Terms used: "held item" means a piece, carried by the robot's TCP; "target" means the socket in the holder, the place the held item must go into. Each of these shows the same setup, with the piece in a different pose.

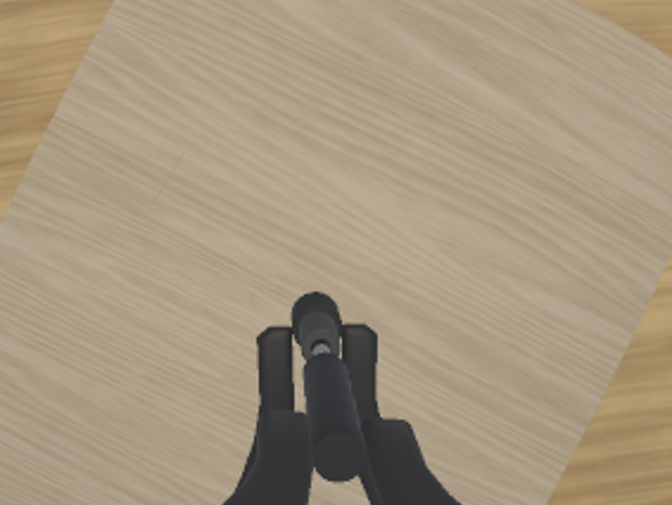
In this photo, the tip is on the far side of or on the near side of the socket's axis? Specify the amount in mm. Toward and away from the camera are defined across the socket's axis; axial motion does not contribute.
0.0 mm
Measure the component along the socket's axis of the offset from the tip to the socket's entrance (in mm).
2.6 mm

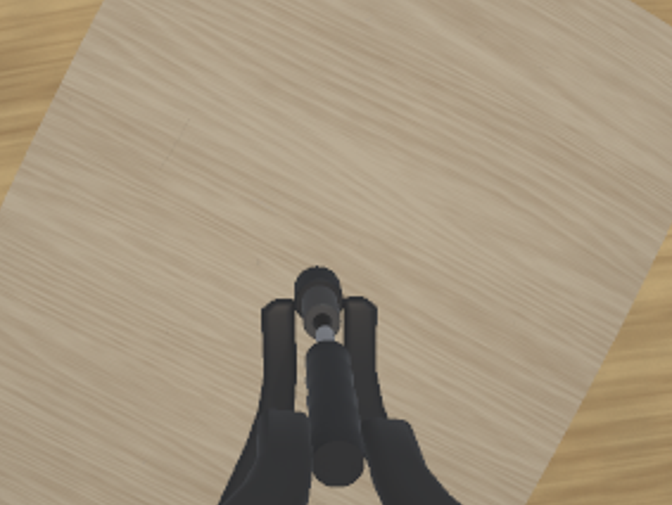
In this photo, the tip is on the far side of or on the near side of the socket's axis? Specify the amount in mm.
near side, 1.2 mm
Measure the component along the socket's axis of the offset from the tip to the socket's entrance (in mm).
11.1 mm
